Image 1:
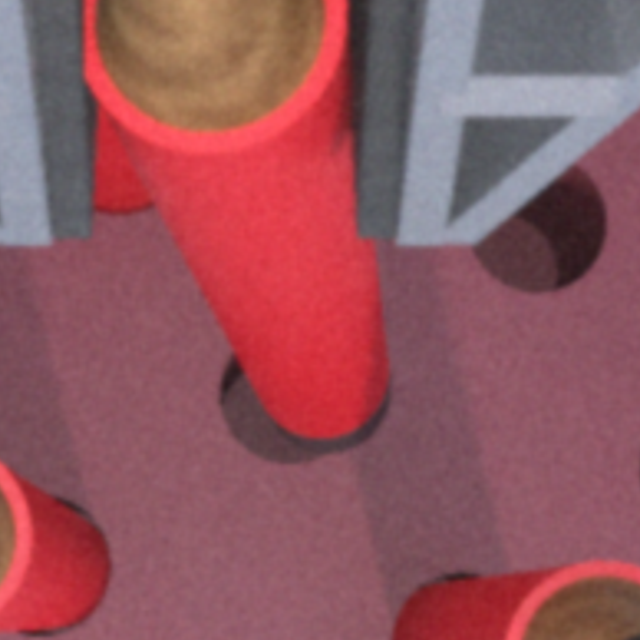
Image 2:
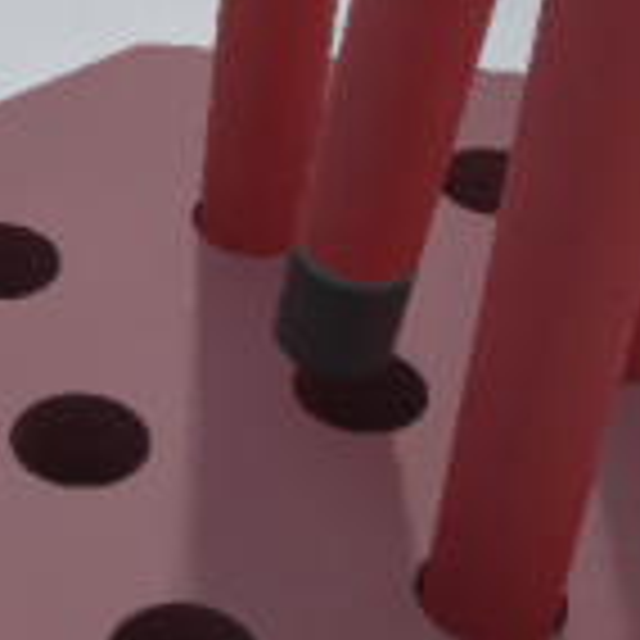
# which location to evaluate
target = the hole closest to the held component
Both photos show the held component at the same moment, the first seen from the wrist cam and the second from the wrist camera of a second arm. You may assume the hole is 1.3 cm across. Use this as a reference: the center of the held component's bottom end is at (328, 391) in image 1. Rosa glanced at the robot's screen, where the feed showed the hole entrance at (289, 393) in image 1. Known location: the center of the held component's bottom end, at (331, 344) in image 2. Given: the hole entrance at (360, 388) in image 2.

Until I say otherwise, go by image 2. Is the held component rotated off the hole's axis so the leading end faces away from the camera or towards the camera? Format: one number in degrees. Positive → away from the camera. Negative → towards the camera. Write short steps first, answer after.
If it were straight, the held component would be seen about 52° from end-on
It's seen about 49° from end-on
Its rear end leans 52 - 49 = 3° towards the camera, so its leading end points away from the camera
=> +3
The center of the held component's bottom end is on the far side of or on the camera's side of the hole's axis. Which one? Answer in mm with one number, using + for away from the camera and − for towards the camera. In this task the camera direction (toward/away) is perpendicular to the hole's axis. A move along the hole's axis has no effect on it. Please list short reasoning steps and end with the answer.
Leading end at (331, 344), hole at (360, 388)
Gap along the axis ≈ 4.3 mm
Pushed straight in, it lands at (326, 379)
Its miss has a component of 3.8 px away from the camera
Scale that way ≈ 6.76 px/mm
Offset = 3.8 / 6.76 = 0.6 mm
=> +0.6
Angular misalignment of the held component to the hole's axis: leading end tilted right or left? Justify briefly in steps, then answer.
Leading end at (331, 344)
30 mm back along its center line: (400, 83)
If it were straight, that would be at (372, 67)
The difference has a component of 30.4 px right
At about 11.96 px/mm, that's 30.4 / 11.96 = 2.5 mm
Its rear end leans asin(2.5 / 30) = 5° that way, so its leading end points left
=> Left
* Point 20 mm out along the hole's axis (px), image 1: (296, 370)
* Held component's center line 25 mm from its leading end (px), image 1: (313, 347)
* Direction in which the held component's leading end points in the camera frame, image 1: [0.09, 0.09, 0.99]
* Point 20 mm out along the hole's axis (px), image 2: (388, 215)
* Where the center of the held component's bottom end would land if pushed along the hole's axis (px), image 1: (325, 396)
